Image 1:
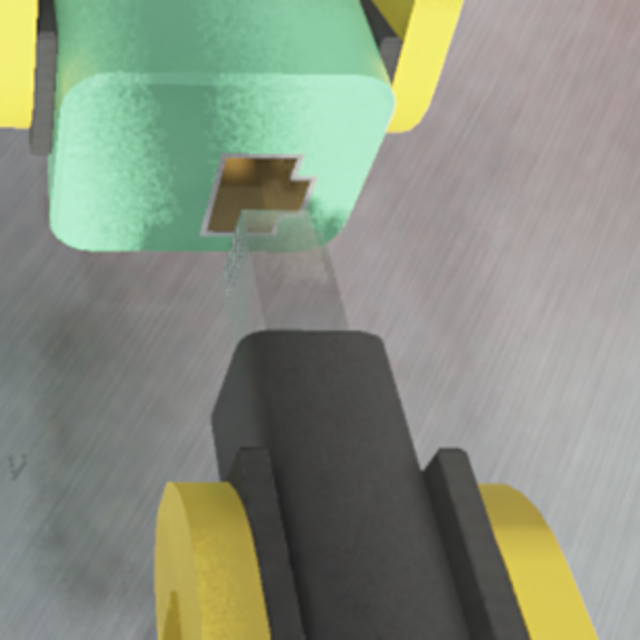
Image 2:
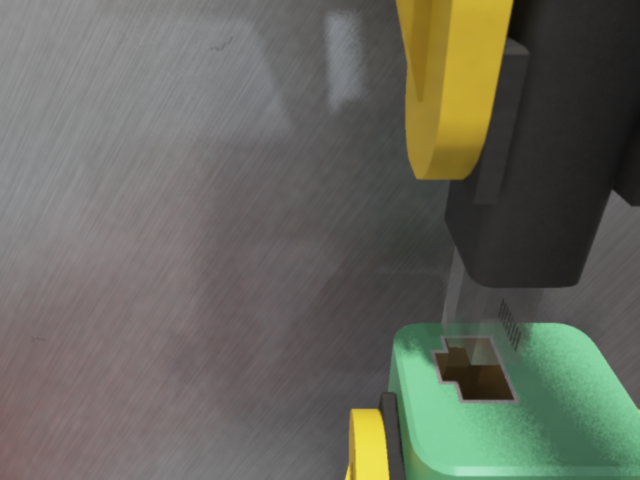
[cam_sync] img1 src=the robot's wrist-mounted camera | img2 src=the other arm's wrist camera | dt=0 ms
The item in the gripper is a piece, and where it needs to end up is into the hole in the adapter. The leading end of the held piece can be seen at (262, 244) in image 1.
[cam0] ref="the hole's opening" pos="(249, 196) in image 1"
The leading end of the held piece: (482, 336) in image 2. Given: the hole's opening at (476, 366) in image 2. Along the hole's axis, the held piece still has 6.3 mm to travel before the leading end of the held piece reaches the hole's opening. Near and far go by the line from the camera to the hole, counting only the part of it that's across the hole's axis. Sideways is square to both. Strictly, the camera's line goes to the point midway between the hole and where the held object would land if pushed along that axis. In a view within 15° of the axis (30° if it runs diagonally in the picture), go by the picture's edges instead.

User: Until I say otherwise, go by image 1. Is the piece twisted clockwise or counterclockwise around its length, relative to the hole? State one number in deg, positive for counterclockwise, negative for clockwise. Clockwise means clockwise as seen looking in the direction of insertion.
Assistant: 0.0
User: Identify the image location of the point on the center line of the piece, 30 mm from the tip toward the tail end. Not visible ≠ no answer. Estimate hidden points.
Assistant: (327, 543)
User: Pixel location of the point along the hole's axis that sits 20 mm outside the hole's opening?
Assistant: (286, 364)
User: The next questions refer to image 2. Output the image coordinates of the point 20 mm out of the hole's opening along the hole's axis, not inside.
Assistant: (503, 257)
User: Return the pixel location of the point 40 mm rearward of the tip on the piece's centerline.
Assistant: (555, 40)
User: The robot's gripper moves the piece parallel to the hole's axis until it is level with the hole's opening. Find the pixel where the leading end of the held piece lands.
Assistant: (475, 366)
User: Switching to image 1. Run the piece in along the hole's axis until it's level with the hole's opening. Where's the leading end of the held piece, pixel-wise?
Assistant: (251, 196)
